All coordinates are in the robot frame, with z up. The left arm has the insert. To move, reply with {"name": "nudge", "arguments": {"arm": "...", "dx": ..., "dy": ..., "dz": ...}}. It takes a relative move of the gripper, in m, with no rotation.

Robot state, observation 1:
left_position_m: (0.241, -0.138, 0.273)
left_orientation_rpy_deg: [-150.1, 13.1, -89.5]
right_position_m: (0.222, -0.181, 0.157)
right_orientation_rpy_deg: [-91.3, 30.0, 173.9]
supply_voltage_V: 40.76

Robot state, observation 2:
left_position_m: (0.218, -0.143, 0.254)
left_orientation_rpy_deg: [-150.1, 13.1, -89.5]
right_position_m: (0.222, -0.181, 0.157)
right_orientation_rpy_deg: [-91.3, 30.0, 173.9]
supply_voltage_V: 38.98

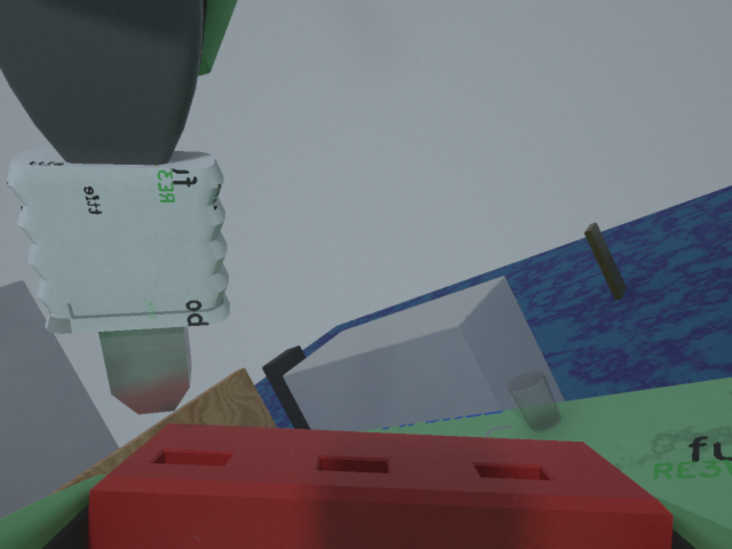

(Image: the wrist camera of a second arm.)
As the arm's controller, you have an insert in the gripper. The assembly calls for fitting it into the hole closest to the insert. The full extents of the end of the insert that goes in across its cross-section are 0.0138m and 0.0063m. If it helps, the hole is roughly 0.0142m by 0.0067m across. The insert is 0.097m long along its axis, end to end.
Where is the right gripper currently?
(0.222, -0.181, 0.157)

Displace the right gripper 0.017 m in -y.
{"name": "nudge", "arguments": {"arm": "right", "dx": 0.000, "dy": -0.017, "dz": 0.000}}
